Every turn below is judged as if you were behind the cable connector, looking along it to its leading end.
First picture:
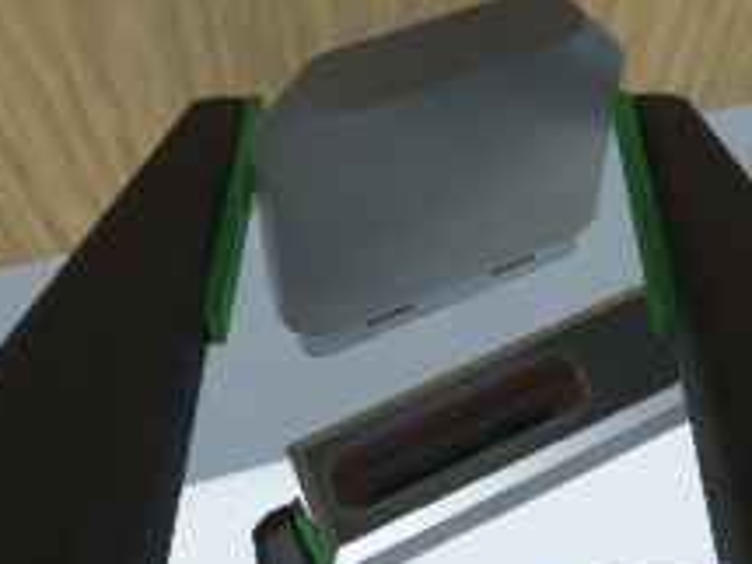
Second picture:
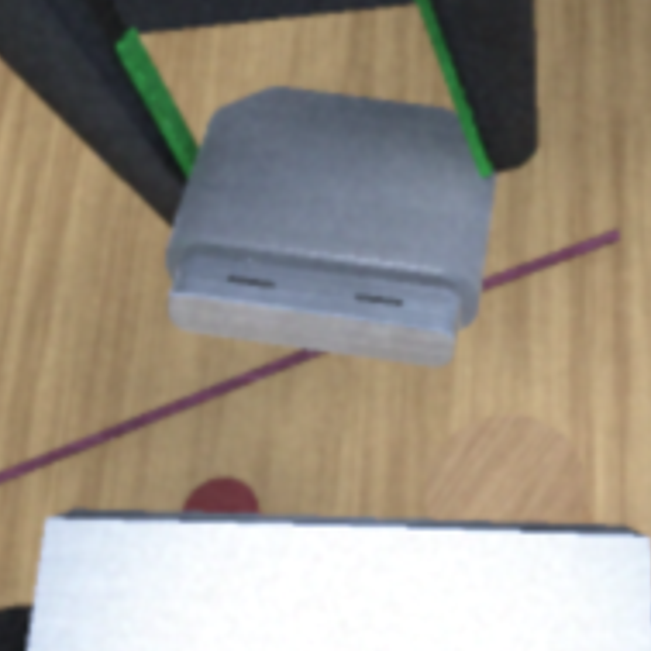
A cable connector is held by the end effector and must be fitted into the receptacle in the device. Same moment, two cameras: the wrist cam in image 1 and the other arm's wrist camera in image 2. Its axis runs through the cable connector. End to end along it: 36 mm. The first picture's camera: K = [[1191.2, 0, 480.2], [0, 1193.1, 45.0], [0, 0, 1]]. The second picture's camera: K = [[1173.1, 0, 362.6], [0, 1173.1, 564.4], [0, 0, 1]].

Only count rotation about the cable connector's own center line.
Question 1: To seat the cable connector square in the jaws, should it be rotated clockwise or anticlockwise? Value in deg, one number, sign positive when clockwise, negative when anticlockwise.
26
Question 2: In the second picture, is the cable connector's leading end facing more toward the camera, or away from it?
Toward
